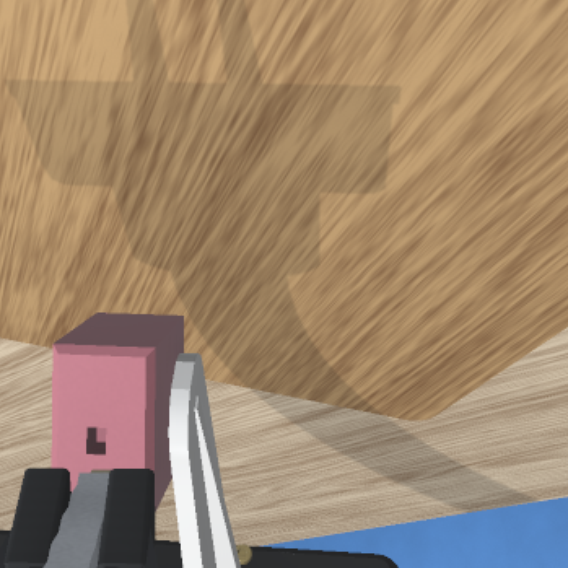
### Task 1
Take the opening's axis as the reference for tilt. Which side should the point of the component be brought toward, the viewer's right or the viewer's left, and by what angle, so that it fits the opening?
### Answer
The viewer's right, 8°

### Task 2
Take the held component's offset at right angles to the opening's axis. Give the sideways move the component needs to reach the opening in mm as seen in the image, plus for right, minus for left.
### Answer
-6 mm
